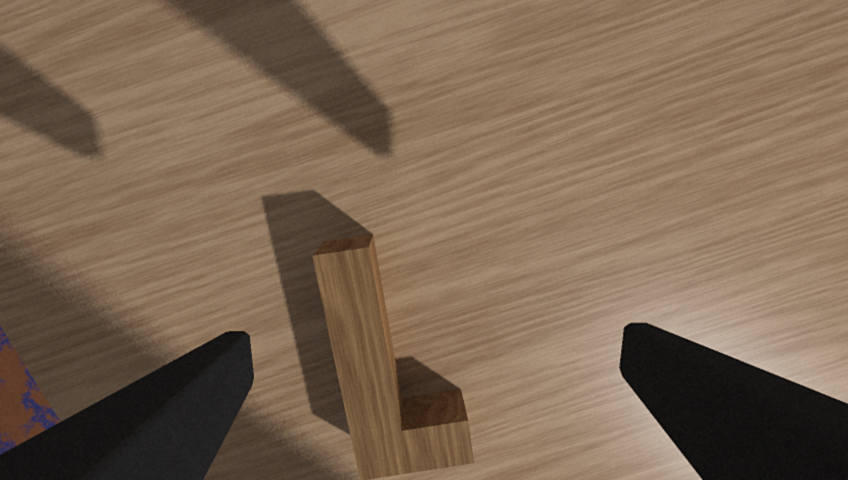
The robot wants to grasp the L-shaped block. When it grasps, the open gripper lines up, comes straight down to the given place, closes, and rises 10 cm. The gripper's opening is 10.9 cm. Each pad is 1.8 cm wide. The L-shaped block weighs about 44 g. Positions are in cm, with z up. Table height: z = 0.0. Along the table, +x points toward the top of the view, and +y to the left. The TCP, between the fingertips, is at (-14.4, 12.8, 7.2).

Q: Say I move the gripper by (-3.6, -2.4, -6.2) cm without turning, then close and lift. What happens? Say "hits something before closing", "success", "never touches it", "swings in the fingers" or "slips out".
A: hits something before closing

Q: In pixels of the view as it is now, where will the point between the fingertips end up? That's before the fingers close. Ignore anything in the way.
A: (481, 355)

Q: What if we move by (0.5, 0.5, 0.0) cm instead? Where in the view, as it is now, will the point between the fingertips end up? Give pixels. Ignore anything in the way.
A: (423, 338)

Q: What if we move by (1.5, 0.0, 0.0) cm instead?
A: (440, 305)

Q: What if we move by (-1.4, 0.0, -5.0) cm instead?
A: (430, 323)
